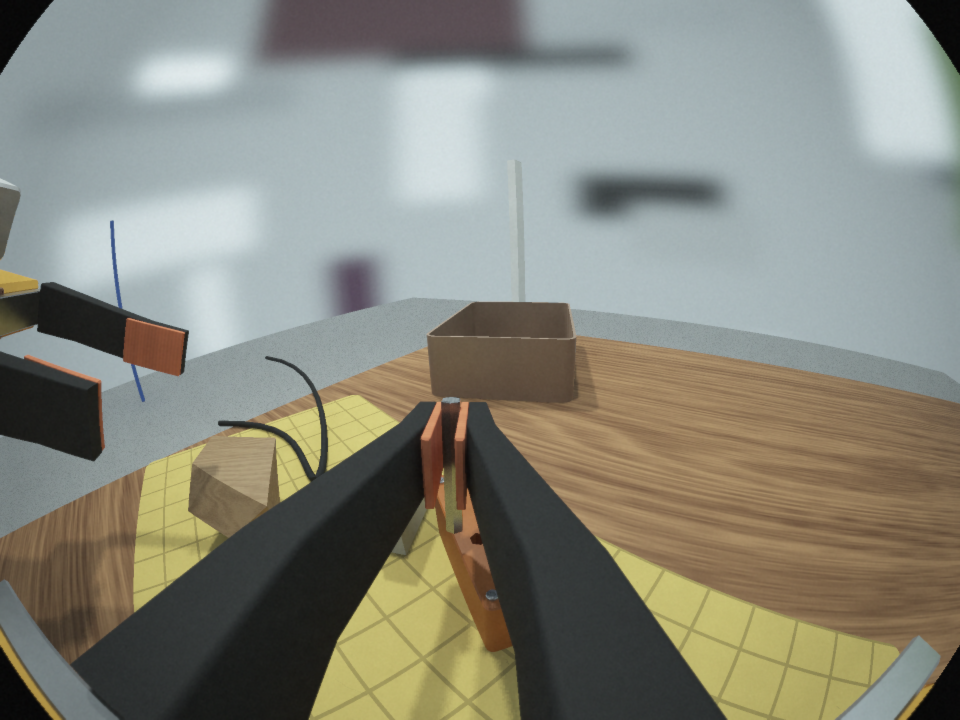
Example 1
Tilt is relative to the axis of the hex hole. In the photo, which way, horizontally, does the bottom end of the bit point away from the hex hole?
Left

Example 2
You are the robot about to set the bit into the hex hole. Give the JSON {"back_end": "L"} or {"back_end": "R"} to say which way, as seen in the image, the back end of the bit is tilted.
{"back_end": "R"}

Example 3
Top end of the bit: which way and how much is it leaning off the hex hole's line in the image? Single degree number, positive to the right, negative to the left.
3°

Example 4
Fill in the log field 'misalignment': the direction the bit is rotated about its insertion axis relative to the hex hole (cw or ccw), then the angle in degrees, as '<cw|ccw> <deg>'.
cw 19

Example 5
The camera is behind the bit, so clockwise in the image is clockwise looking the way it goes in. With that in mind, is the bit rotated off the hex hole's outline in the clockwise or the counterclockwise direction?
It's rotated off in the clockwise direction.

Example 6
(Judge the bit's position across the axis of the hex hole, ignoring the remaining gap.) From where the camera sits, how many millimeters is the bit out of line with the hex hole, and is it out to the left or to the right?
8.4 mm, to the left

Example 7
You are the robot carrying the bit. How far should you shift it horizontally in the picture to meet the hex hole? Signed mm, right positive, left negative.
+8.4 mm

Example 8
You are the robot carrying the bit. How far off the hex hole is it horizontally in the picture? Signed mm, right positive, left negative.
-8.4 mm

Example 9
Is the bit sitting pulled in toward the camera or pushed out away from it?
Pulled in toward the camera, 4.4 mm.

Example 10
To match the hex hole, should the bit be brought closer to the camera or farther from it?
Farther

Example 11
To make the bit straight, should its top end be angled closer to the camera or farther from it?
It should be angled closer to the camera.

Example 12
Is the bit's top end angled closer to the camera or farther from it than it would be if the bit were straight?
It's angled farther from the camera.
